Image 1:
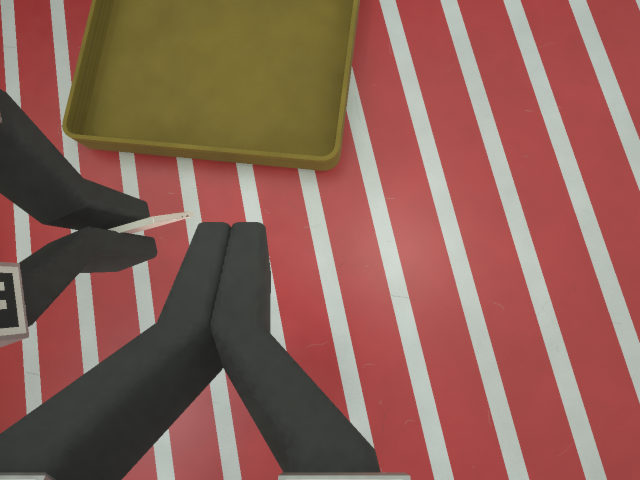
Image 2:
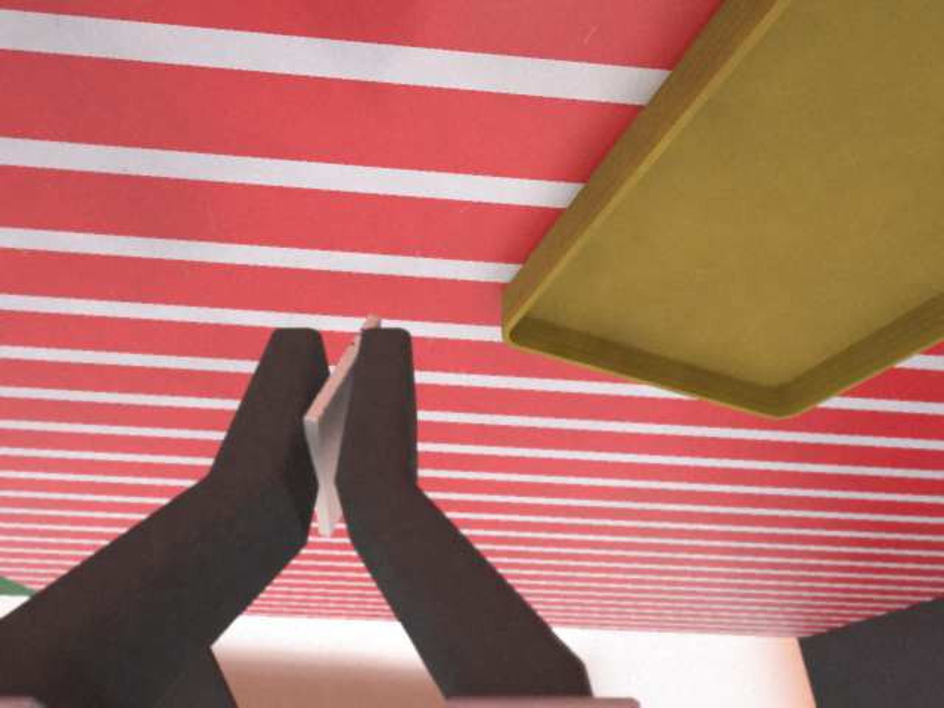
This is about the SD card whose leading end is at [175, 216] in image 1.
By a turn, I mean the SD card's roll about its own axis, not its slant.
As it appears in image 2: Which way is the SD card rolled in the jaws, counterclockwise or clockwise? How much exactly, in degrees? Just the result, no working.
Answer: Clockwise, 15 degrees
